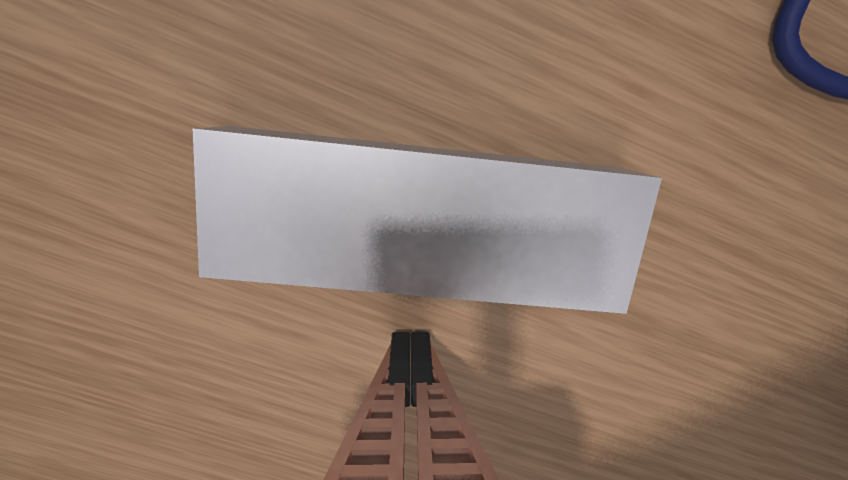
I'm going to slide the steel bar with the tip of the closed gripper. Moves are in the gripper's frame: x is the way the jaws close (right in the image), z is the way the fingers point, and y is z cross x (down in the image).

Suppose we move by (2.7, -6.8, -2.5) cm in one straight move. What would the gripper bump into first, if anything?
The steel bar
